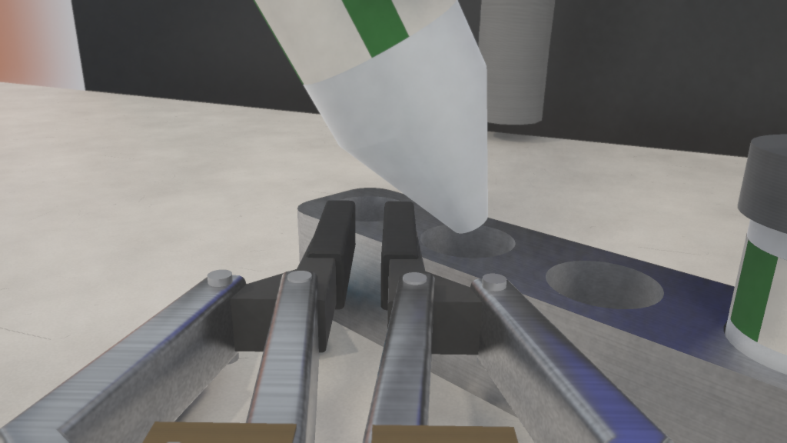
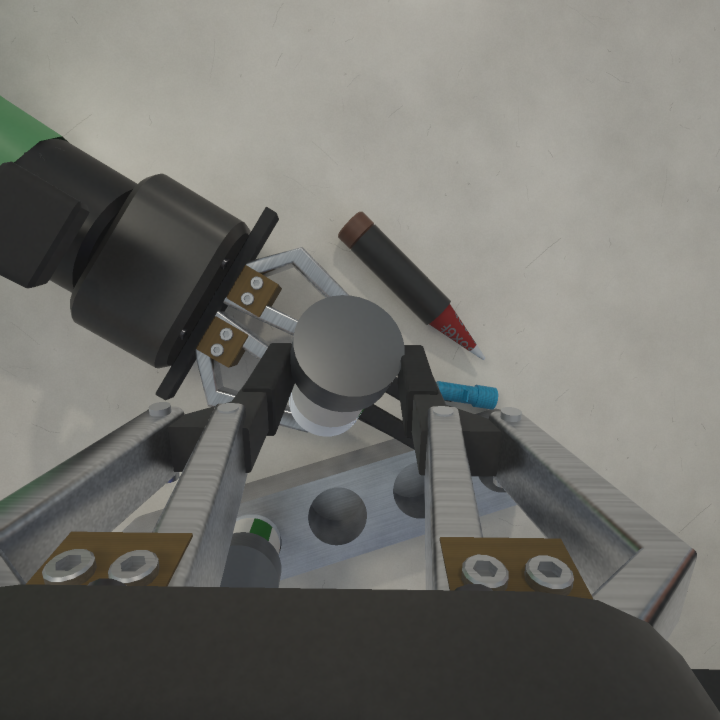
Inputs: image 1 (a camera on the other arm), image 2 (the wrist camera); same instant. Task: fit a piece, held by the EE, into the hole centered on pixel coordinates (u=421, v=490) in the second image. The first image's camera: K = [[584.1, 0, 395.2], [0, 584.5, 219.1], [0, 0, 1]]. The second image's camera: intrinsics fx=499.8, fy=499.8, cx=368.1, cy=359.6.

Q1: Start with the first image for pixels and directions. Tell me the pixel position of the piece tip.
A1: (470, 221)
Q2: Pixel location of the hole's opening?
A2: (467, 239)
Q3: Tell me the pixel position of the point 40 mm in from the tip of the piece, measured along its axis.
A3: (368, 23)
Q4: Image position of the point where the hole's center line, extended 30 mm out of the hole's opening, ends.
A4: (472, 143)
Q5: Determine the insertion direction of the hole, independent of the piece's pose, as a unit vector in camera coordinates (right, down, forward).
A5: [-0.01, 0.94, 0.33]
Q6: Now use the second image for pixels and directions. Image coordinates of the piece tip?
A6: (317, 421)
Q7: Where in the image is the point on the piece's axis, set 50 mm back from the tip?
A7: (336, 376)
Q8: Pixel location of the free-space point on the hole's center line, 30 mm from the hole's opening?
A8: (435, 511)
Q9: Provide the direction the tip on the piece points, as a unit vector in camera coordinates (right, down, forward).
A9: [-0.22, 0.42, 0.88]
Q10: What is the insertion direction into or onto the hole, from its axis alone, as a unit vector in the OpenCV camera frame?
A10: [-0.09, -0.05, 0.99]
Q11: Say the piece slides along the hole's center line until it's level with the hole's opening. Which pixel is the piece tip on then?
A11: (317, 411)
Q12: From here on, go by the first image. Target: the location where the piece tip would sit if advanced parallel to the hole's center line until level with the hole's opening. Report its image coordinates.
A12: (462, 354)
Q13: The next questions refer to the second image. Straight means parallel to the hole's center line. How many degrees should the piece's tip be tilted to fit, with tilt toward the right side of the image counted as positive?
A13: 8°
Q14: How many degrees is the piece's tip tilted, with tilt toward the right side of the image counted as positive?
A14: -8°
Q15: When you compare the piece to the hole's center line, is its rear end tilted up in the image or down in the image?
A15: up
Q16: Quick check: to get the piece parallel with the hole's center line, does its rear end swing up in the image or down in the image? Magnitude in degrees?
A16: down, 27°
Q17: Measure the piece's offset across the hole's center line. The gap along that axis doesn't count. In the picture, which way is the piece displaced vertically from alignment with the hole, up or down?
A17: Up
